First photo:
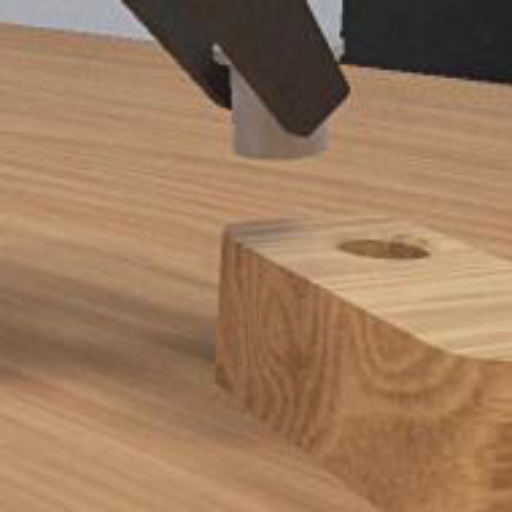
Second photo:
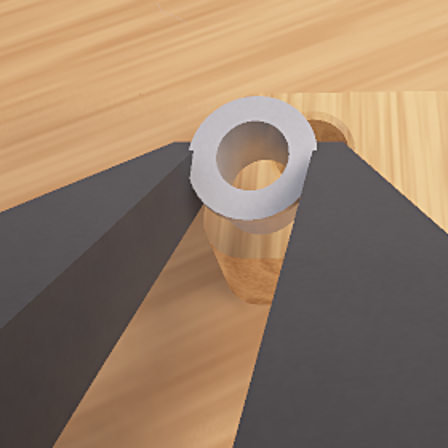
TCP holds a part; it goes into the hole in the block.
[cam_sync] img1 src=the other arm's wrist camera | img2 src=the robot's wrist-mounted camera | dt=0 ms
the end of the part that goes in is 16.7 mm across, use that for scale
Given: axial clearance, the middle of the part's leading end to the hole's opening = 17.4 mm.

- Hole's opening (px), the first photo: (382, 244)
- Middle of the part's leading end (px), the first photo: (280, 148)
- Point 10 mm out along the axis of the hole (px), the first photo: (387, 191)
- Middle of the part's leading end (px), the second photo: (263, 191)
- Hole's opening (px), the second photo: (311, 149)
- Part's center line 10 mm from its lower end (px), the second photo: (258, 172)
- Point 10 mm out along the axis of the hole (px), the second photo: (308, 126)
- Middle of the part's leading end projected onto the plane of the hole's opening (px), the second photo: (272, 227)
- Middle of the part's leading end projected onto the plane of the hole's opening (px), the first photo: (273, 241)
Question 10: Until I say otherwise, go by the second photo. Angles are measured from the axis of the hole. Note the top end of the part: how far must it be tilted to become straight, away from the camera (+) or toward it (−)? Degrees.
7°
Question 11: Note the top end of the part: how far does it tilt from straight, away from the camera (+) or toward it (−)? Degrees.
-7°
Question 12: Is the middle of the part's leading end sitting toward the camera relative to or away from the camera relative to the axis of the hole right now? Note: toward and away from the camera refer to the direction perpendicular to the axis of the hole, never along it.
Toward
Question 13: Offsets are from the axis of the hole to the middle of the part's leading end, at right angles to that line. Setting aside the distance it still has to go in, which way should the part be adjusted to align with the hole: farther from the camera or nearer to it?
Farther
